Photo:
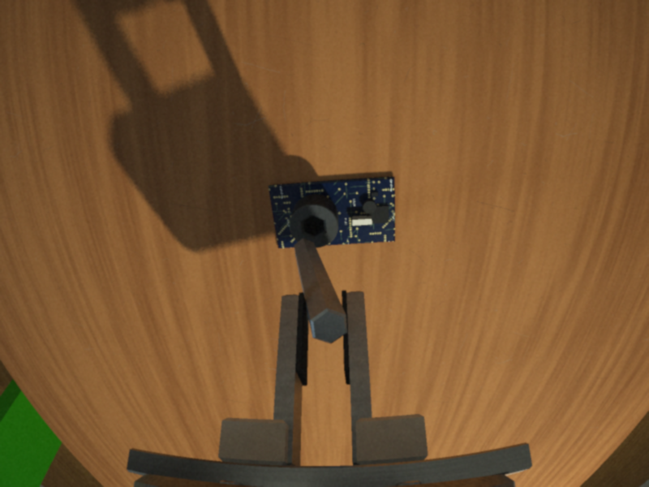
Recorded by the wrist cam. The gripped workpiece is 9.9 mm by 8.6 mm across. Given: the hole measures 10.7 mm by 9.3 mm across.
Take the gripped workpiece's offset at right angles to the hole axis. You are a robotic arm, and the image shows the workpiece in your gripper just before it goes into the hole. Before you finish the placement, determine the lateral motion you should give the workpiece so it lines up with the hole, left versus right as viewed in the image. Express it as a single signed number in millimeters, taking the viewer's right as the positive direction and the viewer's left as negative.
+2.6 mm

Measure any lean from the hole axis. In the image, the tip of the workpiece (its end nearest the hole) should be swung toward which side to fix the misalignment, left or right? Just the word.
right

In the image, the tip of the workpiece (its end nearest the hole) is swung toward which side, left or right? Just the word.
left

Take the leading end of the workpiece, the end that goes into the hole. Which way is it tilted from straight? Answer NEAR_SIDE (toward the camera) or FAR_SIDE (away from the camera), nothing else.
FAR_SIDE

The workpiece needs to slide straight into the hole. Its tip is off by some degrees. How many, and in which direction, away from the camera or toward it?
16 degrees, away from the camera.

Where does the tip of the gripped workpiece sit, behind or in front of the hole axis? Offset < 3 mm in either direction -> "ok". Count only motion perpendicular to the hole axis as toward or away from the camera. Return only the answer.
behind

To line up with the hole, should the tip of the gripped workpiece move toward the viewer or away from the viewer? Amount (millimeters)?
7.0 mm toward
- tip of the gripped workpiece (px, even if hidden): [304, 248]
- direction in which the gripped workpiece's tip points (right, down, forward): [-0.13, -0.24, 0.96]
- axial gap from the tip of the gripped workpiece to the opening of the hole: 8.5 mm
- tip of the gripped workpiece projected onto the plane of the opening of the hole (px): [305, 239]
